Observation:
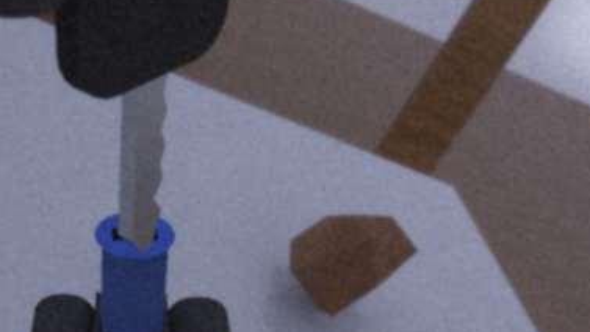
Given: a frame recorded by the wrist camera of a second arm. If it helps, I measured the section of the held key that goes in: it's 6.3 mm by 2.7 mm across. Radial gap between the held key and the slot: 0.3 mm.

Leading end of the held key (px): (139, 245)
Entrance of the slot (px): (134, 234)
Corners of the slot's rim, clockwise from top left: (111, 228), (156, 228), (158, 240), (112, 241)
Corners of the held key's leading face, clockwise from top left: (128, 244), (136, 239), (150, 246), (142, 252)
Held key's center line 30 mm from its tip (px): (147, 50)
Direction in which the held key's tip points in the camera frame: [-0.01, 0.80, 0.60]
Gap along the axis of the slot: 0.2 cm
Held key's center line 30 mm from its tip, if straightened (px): (147, 50)
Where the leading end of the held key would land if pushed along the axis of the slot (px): (139, 254)
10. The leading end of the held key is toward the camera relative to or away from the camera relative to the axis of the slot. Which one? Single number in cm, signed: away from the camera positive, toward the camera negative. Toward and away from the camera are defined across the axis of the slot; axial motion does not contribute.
-0.5
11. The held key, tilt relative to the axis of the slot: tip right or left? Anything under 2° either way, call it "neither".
neither
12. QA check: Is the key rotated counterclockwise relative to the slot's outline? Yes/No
Yes
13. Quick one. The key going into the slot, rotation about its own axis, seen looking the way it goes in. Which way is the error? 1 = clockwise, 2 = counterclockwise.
2
